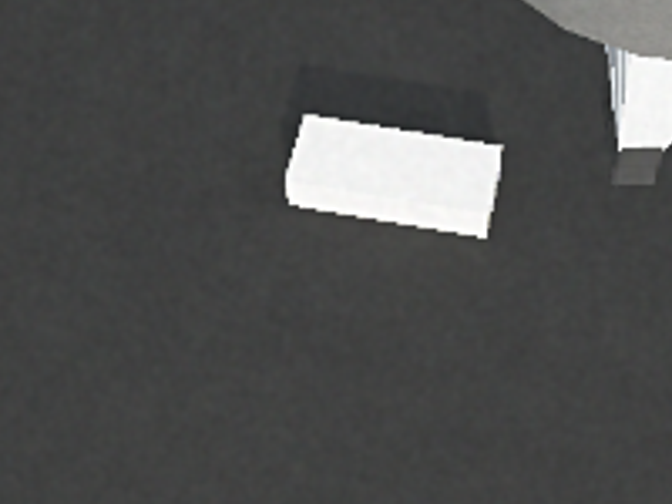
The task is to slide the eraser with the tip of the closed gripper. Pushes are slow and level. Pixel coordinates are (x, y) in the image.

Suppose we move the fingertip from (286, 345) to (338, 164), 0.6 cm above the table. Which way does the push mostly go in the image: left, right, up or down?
up

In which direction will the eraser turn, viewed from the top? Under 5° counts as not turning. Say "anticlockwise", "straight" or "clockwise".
clockwise
